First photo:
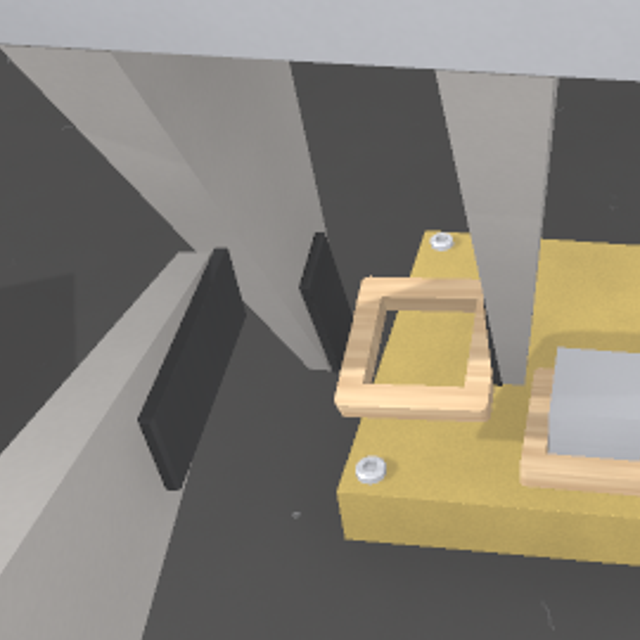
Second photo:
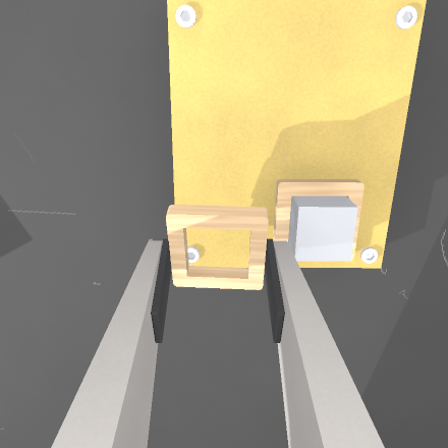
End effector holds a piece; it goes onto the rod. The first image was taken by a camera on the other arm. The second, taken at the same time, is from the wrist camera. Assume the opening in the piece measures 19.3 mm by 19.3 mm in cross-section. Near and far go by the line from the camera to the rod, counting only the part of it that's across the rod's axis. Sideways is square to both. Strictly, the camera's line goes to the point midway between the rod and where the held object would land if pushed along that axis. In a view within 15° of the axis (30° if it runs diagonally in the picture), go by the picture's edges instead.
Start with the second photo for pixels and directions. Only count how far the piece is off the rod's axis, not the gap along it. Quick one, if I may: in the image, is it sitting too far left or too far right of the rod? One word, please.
left
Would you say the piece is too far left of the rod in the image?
Yes
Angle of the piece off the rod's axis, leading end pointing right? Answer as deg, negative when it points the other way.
10
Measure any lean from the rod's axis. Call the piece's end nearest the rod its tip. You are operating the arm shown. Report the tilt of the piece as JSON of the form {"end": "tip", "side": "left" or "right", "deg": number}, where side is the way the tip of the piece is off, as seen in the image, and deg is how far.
{"end": "tip", "side": "right", "deg": 10}
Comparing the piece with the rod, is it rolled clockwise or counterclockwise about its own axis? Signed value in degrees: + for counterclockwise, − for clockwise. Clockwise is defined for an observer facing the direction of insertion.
0
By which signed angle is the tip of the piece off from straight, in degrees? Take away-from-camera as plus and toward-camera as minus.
-15°
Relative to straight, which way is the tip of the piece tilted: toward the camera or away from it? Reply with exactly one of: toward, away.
toward
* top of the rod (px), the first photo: [599, 382]
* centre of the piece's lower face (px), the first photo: [426, 353]
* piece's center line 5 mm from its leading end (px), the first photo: [421, 340]
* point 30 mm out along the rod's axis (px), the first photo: [608, 261]
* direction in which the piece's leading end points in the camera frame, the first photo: [0.07, 0.58, 0.81]
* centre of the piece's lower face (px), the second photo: [218, 243]
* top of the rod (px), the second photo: [325, 234]
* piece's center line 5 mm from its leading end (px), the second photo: [217, 254]
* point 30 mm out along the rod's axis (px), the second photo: [354, 276]
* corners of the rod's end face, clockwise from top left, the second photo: [298, 206], [358, 207], [350, 261], [294, 260]
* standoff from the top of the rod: 5.3 mm
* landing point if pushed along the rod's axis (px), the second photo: [218, 237]
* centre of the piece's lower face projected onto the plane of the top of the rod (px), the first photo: [427, 372]
